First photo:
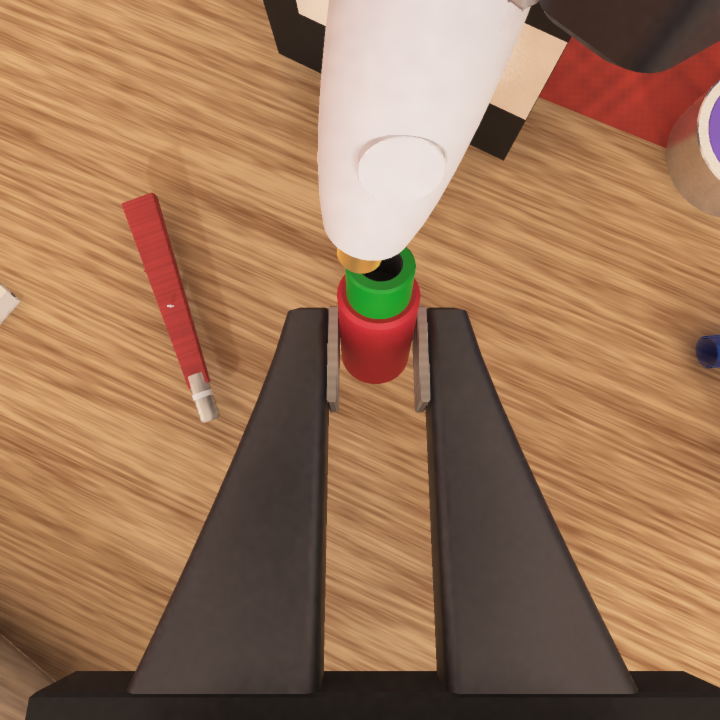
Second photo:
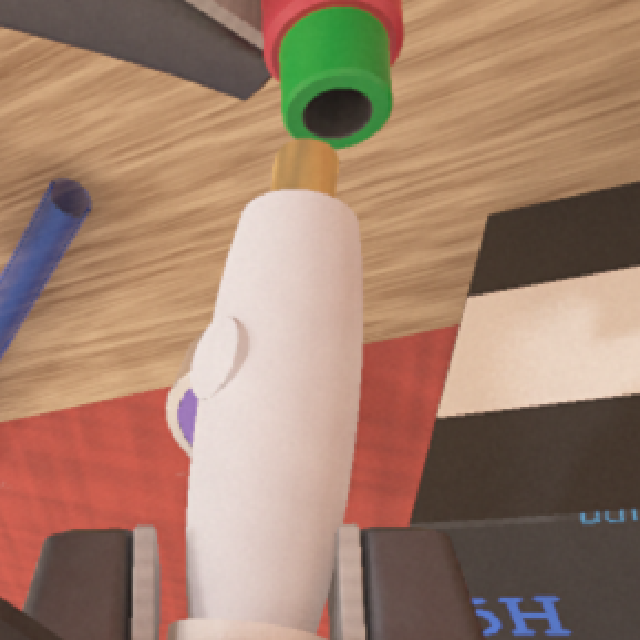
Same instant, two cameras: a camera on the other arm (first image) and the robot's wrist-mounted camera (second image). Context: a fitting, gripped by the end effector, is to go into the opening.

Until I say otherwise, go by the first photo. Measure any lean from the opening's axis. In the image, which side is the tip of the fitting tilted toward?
Left
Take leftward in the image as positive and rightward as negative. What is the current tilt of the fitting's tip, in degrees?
9.2°
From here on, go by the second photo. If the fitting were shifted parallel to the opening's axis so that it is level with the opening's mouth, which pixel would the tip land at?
(302, 63)
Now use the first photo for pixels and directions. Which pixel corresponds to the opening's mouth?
(380, 262)
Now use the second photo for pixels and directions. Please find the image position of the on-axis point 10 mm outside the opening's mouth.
(342, 205)
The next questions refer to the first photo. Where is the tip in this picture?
(359, 255)
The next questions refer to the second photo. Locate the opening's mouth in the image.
(337, 114)
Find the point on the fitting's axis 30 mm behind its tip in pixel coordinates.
(267, 493)
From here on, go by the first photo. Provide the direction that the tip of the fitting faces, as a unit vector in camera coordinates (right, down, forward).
[-0.16, 0.38, 0.91]
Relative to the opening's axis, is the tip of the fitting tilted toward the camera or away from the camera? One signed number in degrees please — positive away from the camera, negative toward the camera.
3.3
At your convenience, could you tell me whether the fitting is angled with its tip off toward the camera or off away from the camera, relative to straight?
Away
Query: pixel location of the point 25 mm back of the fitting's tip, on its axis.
(412, 57)
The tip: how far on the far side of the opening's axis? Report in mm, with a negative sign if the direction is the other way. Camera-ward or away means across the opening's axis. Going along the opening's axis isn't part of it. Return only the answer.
-6.6
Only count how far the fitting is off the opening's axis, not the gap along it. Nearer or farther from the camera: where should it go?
farther
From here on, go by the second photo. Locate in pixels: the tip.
(307, 158)
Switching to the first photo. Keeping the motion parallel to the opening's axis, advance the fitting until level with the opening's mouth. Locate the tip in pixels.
(359, 300)
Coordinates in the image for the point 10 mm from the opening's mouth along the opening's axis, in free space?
(383, 213)
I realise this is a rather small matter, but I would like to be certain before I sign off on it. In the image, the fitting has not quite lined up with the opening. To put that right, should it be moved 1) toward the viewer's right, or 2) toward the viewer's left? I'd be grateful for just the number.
1
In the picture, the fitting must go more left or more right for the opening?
More right
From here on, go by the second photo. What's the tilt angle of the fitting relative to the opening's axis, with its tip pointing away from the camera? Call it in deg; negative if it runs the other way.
-4.5
